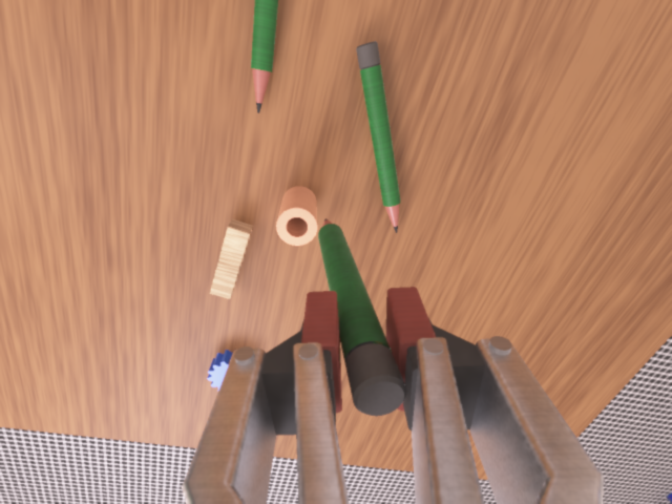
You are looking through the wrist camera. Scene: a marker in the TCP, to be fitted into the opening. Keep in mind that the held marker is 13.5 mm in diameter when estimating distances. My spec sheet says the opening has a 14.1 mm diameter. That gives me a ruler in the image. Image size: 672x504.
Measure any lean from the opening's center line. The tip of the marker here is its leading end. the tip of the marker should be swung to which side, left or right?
right

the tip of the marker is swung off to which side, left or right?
left

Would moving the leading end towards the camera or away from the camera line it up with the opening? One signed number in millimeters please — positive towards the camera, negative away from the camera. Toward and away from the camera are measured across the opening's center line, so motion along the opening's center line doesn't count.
-10.3

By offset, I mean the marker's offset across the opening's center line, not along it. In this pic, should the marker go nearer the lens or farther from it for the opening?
Farther

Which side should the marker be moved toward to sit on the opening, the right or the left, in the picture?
left

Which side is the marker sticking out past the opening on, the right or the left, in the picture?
right
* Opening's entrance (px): (297, 227)
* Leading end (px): (325, 219)
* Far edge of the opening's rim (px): (297, 237)
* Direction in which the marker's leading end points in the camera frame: [-0.11, -0.42, 0.90]
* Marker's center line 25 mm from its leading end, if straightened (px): (327, 236)
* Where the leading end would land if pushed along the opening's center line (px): (325, 212)
